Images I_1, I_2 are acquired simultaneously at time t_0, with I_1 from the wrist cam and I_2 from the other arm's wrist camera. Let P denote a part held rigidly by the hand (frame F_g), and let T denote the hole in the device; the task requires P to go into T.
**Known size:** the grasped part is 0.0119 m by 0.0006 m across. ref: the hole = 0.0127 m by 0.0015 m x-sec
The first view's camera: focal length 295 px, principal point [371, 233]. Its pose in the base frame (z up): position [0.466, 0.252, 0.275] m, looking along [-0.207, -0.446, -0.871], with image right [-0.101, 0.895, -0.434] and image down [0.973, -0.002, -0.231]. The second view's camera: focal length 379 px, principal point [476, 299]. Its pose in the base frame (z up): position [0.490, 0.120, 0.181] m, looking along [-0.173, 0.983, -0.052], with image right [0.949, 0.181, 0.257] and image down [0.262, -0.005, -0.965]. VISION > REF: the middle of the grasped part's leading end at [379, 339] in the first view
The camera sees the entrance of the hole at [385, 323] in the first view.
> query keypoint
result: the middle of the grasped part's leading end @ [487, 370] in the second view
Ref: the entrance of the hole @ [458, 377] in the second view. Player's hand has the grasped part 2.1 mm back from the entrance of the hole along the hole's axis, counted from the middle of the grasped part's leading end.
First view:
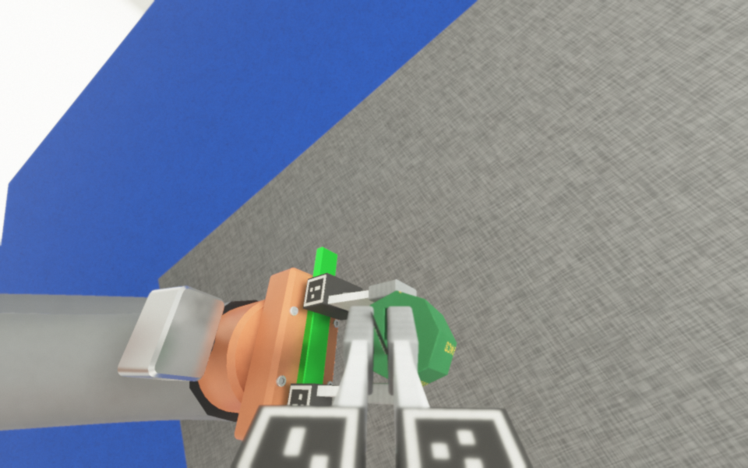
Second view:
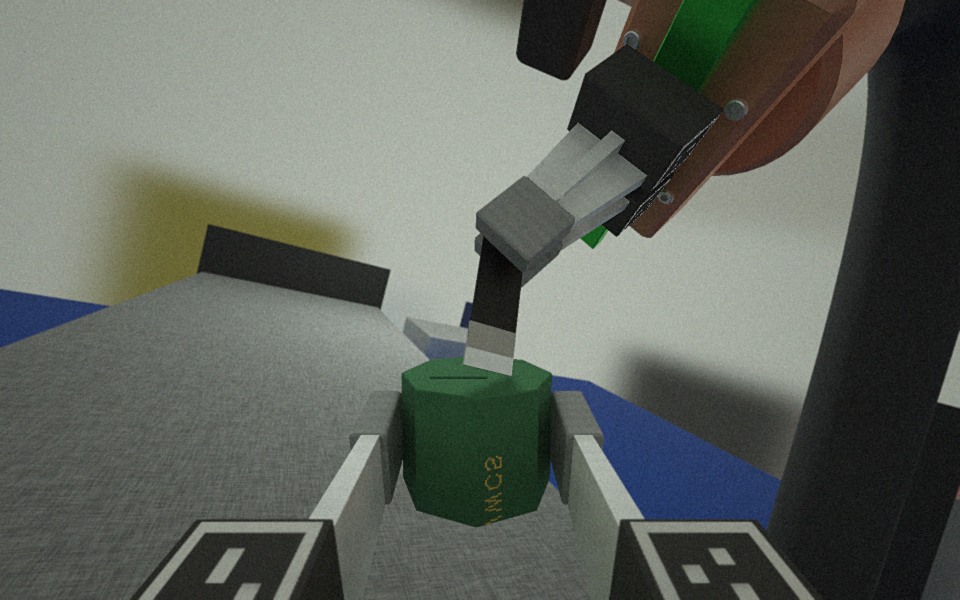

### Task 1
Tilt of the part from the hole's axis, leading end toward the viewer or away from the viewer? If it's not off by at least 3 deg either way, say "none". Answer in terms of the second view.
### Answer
Toward

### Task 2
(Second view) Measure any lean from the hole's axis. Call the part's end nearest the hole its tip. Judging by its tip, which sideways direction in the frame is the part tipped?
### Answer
Left

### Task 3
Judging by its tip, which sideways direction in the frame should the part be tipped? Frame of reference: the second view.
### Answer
Right

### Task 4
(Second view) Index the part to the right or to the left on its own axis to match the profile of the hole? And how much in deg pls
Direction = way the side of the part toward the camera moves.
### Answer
Left, 24 deg

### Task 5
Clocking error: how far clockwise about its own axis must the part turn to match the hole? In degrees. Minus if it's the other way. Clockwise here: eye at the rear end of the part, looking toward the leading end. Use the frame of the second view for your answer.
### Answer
24

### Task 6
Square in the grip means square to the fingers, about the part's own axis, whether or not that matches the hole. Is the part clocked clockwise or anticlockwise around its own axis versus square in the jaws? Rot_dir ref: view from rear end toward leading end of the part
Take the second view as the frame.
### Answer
Anticlockwise

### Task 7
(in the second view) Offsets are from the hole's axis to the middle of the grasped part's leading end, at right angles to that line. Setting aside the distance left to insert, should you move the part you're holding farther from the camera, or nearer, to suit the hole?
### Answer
Farther

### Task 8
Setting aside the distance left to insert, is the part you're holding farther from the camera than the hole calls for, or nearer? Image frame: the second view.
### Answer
Nearer
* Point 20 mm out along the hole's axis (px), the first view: [362, 310]
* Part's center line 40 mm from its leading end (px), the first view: [379, 332]
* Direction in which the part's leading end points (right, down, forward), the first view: [0.03, 0.37, 0.93]
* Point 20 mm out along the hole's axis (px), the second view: [458, 288]
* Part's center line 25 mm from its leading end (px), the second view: [501, 269]
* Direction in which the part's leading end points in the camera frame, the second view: [-0.14, 0.92, -0.36]
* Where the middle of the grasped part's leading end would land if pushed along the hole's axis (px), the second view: [487, 379]
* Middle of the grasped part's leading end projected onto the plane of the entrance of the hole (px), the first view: [382, 340]

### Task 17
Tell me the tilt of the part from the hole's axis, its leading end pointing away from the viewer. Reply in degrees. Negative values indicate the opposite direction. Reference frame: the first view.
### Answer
27

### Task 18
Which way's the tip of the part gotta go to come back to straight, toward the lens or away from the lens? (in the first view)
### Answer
Toward
